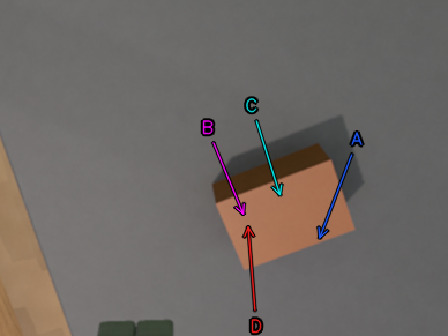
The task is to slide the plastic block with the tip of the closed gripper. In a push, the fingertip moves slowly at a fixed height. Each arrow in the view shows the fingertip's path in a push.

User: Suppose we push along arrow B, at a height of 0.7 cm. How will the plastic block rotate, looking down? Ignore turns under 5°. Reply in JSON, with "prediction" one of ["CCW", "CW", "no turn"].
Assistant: {"prediction": "CCW"}
